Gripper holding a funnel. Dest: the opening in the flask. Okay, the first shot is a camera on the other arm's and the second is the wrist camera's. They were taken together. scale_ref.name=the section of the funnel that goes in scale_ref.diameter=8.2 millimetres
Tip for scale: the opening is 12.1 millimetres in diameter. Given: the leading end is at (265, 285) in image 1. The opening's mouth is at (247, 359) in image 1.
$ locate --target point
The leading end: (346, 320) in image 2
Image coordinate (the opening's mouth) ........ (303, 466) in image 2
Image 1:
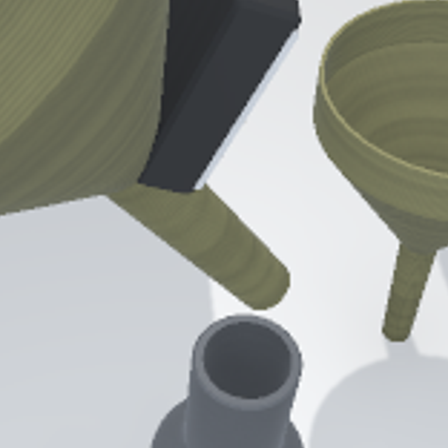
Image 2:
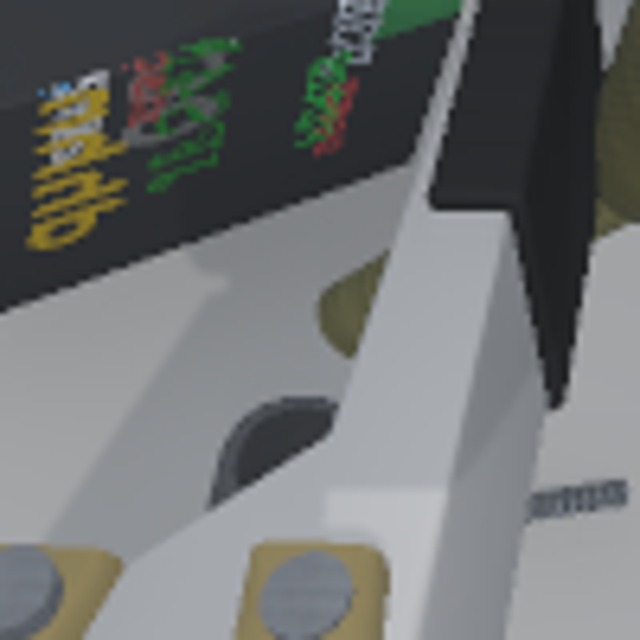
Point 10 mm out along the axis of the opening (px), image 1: (255, 320)
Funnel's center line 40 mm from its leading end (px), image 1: (64, 104)
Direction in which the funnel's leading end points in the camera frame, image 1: [0.49, 0.38, 0.78]
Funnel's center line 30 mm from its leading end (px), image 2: (610, 175)
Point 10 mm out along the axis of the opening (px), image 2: (320, 406)
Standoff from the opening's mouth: 21 mm
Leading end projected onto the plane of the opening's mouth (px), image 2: (309, 449)
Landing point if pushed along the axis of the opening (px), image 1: (248, 371)
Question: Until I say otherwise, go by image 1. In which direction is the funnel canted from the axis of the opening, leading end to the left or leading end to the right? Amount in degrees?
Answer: Right, 32°
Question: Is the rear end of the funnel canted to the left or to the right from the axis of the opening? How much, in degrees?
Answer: Left, 32°
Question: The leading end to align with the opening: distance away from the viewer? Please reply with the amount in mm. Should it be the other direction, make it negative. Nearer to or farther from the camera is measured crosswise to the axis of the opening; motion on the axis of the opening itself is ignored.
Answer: 2
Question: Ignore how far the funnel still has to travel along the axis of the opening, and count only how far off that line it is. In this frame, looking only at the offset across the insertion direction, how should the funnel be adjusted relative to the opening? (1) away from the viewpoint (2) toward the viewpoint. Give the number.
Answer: 1
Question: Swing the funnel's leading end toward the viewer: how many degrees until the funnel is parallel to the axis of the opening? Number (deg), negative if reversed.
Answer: 13
